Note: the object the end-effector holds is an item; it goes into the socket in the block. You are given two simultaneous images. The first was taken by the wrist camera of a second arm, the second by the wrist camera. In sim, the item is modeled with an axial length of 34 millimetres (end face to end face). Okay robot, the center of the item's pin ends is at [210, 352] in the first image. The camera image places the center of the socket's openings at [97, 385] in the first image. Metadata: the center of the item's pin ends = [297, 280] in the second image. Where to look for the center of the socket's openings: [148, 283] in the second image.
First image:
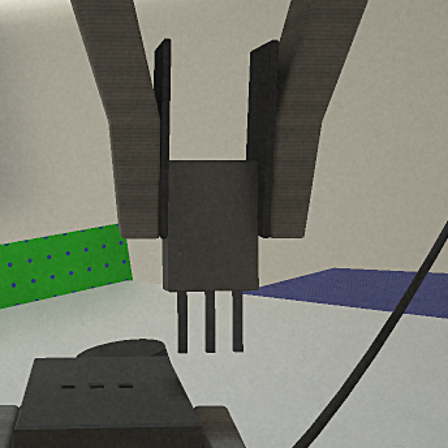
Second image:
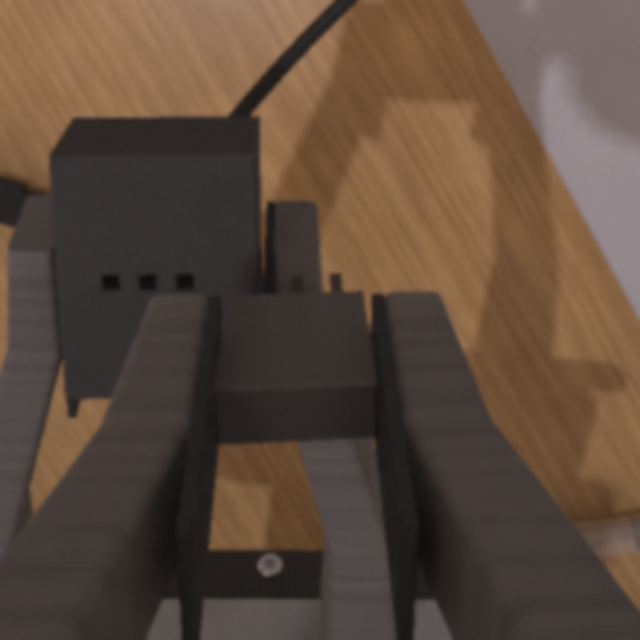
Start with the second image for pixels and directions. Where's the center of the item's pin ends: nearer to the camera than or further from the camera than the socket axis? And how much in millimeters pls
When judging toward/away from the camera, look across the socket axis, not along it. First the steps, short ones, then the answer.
The second image: leading end at [297, 280], socket at [148, 283]
The first image: leading end at [210, 352], socket at [97, 385]
Let g be the gap along the axis, d the offset away from the second image's camera, and s the offset to the right in the second image
s ≈ 19.9 mm
In the second image it looks -5.1 mm out along the axis: 0.49 g + 0.87 d - 0.12 s = -5.1
In the first image it looks 5.7 mm out along the axis: 0.95 g - 0.31 d - 0.04 s = 5.7
Solving: g = 4.9 mm, d = -5.9 mm
So: Nearer, 5.9 mm
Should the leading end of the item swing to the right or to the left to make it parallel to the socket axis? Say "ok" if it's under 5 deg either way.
ok
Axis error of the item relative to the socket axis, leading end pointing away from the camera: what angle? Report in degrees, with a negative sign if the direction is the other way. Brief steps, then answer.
If it were straight, the item would be seen about 28° from end-on
It's seen about 22° from end-on
Its rear end leans 28 - 22 = 6° nearer to the camera, so its leading end points further from the camera
So: 6
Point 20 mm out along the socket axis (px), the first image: [96, 272]
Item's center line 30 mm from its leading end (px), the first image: [208, 186]
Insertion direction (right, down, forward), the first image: [0.00, 0.99, 0.11]
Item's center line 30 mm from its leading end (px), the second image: [296, 392]
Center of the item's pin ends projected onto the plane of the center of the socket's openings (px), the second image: [297, 262]
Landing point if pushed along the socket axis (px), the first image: [210, 378]
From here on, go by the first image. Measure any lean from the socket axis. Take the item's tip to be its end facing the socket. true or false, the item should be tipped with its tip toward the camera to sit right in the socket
false
